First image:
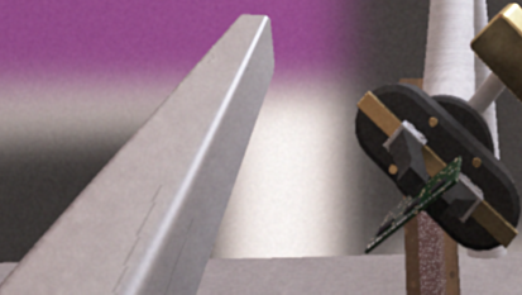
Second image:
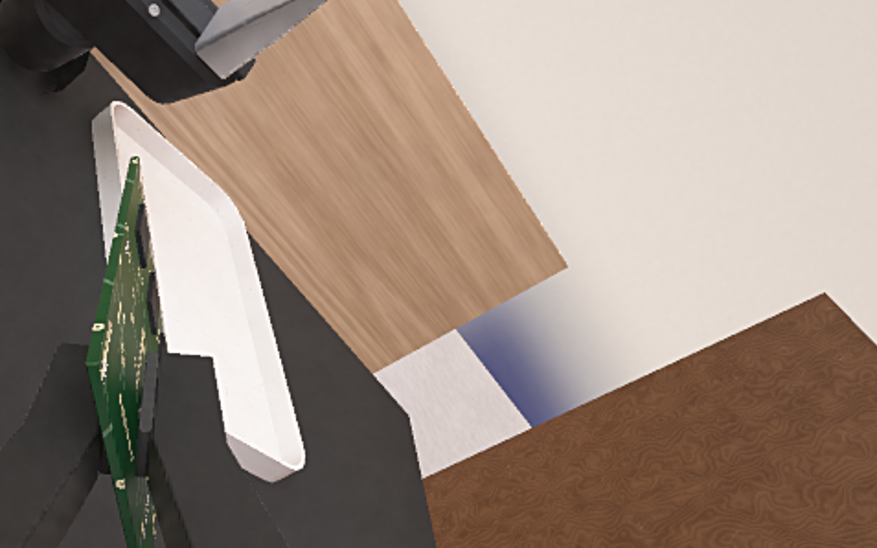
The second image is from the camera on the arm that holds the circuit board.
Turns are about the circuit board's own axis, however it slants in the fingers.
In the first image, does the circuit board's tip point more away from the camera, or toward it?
toward

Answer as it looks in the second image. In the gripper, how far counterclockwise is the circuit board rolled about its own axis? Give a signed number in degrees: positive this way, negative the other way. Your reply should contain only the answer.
+12
